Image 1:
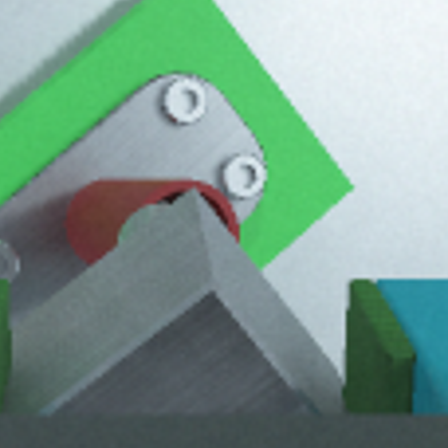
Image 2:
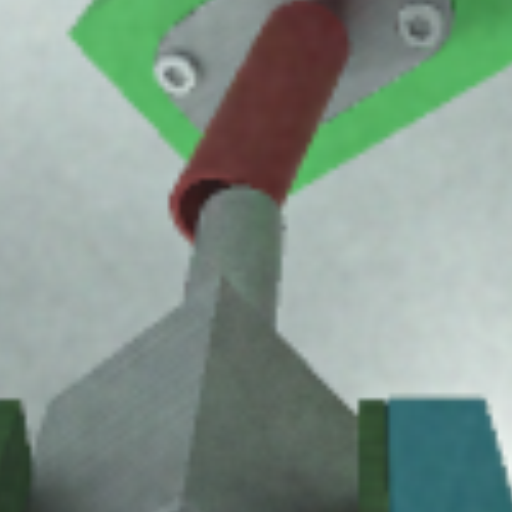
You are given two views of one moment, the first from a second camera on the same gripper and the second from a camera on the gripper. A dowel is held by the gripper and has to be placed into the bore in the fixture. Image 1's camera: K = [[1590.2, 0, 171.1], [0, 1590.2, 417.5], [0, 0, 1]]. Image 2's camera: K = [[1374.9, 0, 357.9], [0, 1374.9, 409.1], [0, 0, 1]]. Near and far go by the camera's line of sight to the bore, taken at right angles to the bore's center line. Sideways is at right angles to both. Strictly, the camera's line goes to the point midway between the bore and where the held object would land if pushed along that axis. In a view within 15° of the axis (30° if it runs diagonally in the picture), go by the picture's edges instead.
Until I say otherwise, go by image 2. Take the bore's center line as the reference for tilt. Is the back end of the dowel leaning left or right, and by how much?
Right, 7.0°
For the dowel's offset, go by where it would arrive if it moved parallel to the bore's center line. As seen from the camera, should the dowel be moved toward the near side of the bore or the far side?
far
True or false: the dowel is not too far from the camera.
True
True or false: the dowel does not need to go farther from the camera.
False
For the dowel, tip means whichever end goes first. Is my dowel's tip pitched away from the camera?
Yes.
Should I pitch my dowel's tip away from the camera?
No.
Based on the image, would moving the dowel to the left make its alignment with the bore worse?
No
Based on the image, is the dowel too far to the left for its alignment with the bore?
No
